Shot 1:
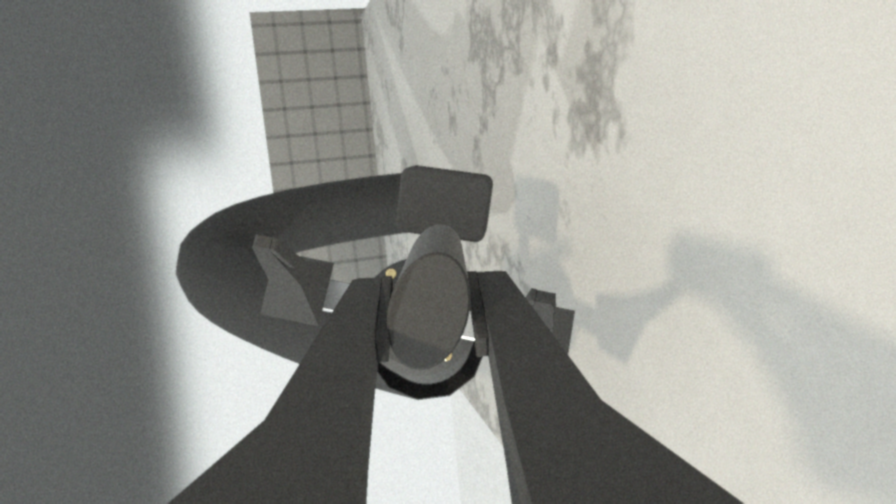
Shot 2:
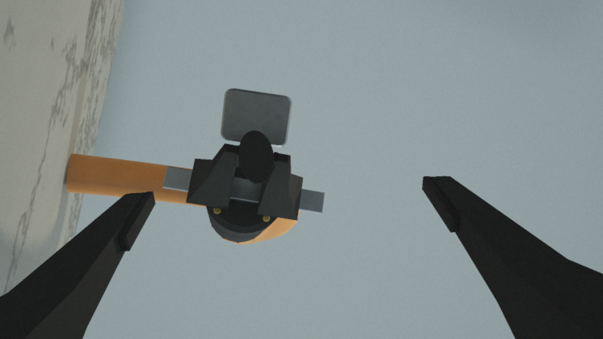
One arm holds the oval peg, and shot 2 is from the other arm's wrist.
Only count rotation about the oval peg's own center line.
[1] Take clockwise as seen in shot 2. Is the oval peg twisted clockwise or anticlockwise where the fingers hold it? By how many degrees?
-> 17.7° anticlockwise
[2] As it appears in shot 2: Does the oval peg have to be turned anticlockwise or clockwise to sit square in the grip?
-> clockwise
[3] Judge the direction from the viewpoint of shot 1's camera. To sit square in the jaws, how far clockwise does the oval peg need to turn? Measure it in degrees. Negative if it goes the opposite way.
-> -17.7
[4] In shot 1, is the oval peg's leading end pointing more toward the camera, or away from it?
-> away
